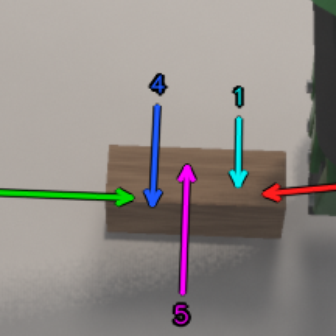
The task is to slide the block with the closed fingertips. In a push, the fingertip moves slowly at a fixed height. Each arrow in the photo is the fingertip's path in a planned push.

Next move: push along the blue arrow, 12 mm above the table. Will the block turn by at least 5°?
Yes
